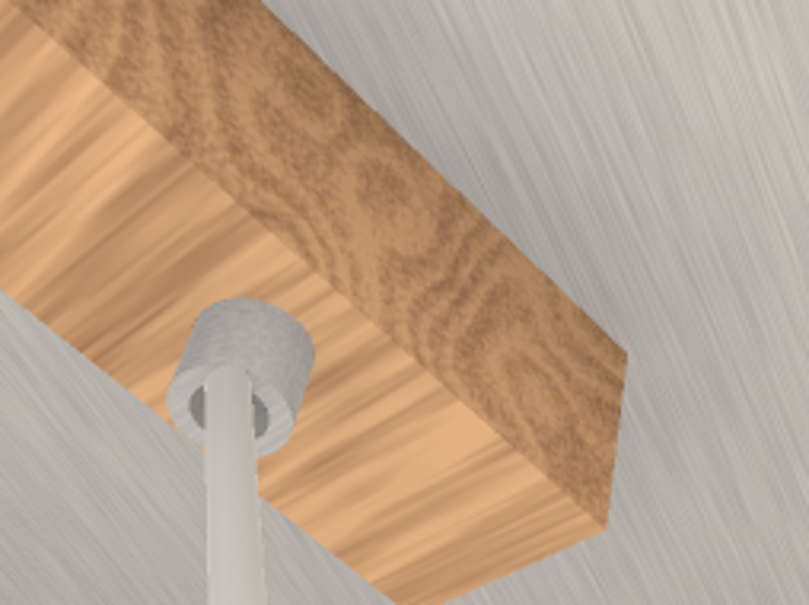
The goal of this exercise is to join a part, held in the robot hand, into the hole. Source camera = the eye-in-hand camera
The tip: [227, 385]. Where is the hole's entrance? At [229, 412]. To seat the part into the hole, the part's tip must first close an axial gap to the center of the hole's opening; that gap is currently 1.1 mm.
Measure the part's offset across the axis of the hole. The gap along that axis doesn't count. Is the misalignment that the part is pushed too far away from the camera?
No
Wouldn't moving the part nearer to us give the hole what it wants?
No
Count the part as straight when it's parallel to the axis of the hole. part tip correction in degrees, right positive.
11
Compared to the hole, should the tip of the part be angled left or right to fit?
Right.
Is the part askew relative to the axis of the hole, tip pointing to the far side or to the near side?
Far side
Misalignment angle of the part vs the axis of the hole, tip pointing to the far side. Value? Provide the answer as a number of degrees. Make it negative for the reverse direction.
19
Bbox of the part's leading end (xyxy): [204, 365, 250, 405]
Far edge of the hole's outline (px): [219, 438]
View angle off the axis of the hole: 48°
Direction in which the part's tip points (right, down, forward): [-0.05, -0.53, 0.85]
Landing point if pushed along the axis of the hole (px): [230, 379]
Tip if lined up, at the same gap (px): [226, 419]
